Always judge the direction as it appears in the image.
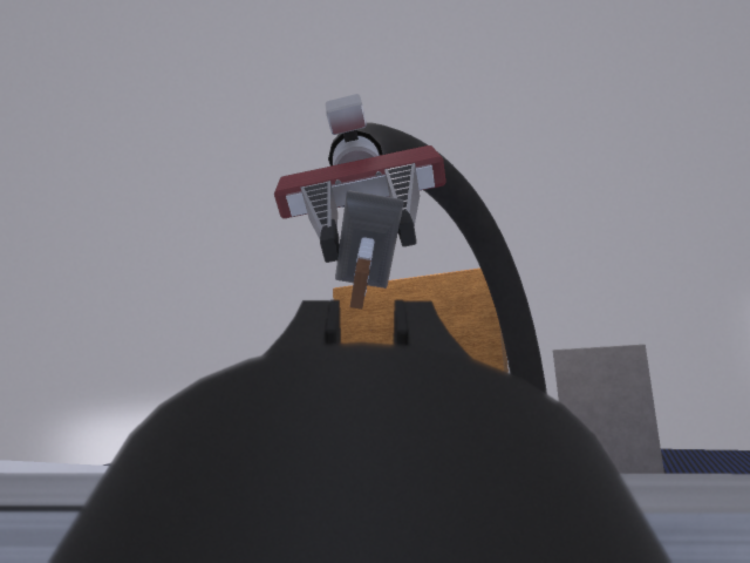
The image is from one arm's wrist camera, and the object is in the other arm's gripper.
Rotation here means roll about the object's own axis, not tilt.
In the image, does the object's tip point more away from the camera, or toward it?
Toward
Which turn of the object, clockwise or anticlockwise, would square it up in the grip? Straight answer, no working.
Anticlockwise
